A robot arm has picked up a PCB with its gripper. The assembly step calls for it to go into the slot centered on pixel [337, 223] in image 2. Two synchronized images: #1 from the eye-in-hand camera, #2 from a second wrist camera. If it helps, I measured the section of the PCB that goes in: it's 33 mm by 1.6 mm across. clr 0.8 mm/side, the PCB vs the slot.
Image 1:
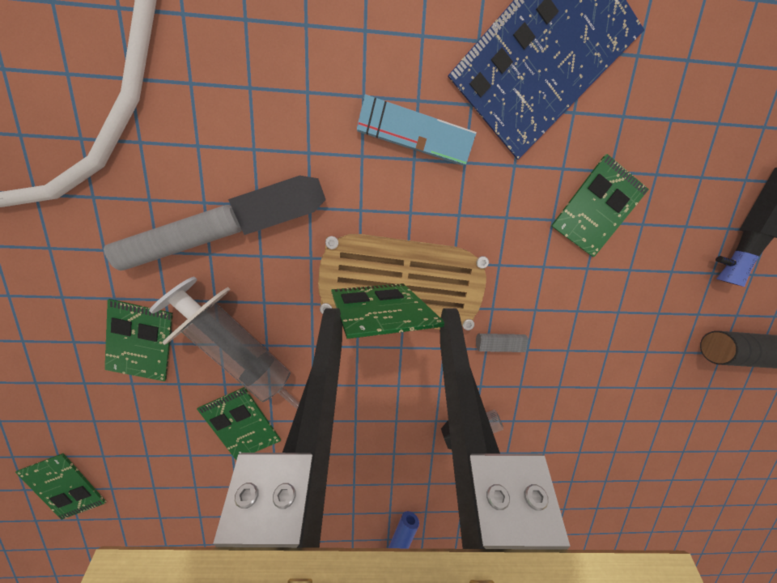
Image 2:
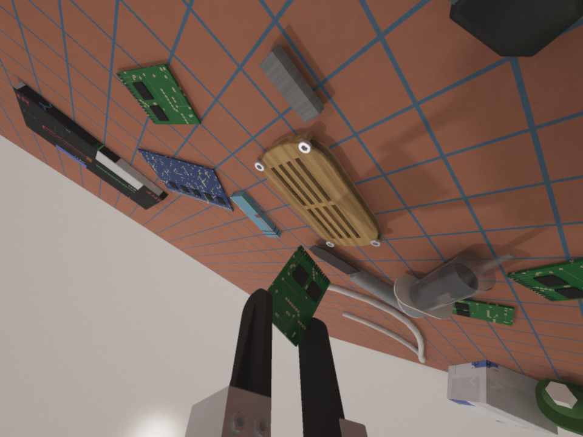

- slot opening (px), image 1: (369,283)
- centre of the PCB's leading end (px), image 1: (368,287)
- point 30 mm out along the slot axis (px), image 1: (369,300)
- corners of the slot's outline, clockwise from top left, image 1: (337,276), (400,284), (399,290), (337,282)
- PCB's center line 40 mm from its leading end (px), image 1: (394,324)
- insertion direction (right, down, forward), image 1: [-0.06, -0.29, 0.96]
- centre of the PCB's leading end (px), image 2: (315,263)
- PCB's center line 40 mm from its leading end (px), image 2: (281,319)
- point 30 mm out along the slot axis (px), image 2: (322,261)
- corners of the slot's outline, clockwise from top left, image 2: (322,206), (326,206), (352,238), (348,238)
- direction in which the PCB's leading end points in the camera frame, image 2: [0.51, -0.62, 0.60]
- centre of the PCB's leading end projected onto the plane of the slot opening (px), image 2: (331,225)
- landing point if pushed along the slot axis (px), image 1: (368,272)
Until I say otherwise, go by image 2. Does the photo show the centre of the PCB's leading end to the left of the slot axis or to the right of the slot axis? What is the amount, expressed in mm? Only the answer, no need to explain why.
left, 4 mm
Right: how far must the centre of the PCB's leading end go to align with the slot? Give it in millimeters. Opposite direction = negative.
4
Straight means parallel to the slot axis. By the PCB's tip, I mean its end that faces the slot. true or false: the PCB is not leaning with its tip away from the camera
false
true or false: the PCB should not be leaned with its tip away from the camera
true
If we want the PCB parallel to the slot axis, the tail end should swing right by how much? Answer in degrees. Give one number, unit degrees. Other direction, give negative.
8
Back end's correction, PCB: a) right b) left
a
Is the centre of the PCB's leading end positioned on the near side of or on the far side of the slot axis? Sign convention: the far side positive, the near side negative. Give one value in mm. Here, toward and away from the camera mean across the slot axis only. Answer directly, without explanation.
5
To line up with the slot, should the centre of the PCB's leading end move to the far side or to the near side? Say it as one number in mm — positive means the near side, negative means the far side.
5
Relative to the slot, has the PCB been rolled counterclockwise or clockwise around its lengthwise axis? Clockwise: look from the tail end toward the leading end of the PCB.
counterclockwise
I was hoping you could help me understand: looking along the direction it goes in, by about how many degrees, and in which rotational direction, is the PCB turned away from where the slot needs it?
8° counterclockwise
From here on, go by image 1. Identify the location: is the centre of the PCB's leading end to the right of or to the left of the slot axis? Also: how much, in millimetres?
0 mm
